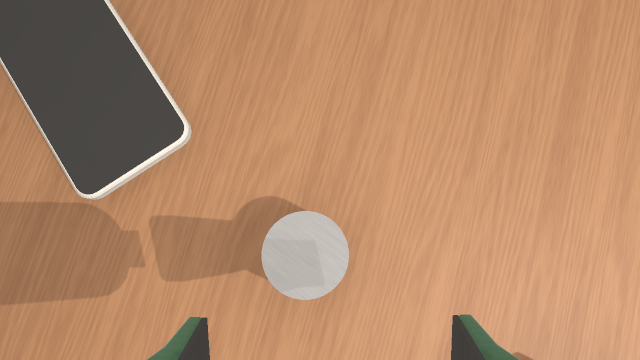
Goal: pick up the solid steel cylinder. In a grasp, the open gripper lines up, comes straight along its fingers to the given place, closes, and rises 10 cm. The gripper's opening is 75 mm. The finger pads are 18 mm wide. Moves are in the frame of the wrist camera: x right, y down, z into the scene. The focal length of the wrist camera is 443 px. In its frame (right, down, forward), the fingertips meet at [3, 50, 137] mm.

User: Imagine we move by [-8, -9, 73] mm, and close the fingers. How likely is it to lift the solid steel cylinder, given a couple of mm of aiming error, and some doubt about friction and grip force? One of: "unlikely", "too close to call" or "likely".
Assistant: too close to call

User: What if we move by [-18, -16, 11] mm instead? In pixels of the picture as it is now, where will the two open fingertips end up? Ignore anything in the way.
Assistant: [165, 285] and [388, 283]

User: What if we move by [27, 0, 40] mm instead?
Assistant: [300, 306] and [488, 305]
